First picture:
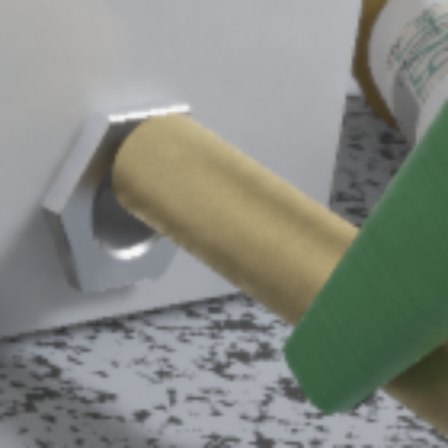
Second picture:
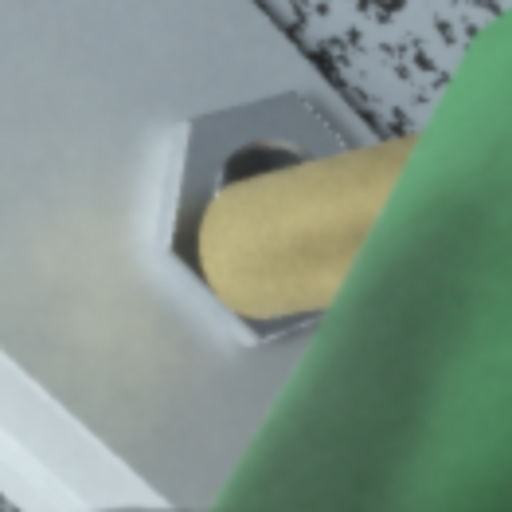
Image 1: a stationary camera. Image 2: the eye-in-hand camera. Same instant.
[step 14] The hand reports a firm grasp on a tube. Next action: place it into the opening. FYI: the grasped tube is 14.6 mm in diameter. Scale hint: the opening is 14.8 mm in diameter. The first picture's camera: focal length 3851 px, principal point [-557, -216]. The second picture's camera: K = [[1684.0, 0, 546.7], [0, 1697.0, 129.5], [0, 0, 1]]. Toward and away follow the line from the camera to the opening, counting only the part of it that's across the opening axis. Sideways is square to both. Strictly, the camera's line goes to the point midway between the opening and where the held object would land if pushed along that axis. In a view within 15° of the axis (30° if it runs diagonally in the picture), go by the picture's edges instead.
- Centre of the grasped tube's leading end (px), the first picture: [157, 163]
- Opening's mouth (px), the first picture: [137, 200]
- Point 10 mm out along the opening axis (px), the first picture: [190, 227]
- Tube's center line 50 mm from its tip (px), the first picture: [411, 338]
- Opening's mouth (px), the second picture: [278, 213]
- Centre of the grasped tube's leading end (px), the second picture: [257, 248]
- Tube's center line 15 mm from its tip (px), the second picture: [350, 227]
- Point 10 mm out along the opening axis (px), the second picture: [329, 196]
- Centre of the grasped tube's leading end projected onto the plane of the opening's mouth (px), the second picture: [246, 252]
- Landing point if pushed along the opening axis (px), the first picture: [145, 157]
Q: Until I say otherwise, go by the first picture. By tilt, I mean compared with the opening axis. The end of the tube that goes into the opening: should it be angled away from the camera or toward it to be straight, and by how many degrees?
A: Toward the camera, 3°
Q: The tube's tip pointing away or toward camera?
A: away
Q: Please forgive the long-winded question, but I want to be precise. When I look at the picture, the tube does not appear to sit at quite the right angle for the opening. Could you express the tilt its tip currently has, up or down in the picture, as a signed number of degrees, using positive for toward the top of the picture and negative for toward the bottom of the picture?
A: +6°
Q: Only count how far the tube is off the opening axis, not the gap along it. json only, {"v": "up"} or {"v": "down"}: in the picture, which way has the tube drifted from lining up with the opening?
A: {"v": "up"}
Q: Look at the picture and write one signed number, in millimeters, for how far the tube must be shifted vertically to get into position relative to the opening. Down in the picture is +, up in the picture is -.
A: +5.5 mm
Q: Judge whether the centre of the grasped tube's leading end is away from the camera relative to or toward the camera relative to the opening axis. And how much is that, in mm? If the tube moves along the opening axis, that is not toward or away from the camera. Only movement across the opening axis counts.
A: Toward, 2.4 mm
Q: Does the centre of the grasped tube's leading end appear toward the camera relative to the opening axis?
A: Yes
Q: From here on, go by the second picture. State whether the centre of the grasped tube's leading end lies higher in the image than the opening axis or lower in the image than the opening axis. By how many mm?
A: Lower, 2.9 mm
